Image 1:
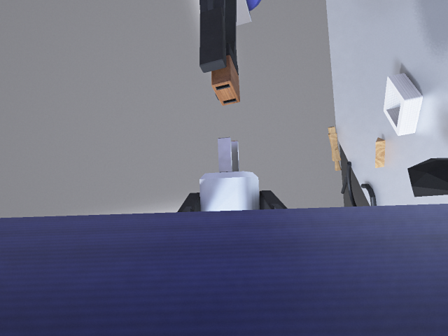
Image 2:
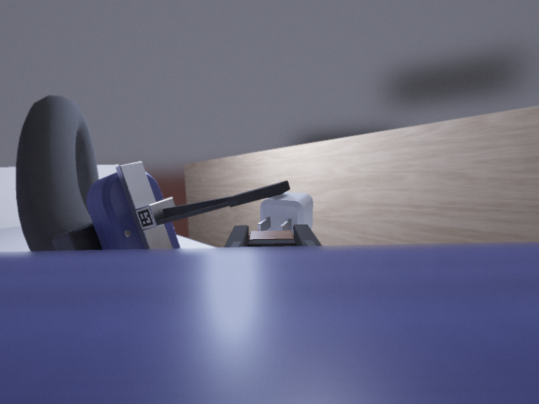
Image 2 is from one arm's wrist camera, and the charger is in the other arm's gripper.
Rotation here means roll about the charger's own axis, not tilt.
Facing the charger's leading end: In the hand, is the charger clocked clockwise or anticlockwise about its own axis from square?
Clockwise
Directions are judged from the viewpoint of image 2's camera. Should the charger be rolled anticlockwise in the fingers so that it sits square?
Yes
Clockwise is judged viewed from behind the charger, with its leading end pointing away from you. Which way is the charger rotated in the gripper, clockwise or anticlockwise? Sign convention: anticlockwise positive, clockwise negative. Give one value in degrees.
+18
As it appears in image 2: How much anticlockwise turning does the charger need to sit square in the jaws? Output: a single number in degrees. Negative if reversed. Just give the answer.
+18
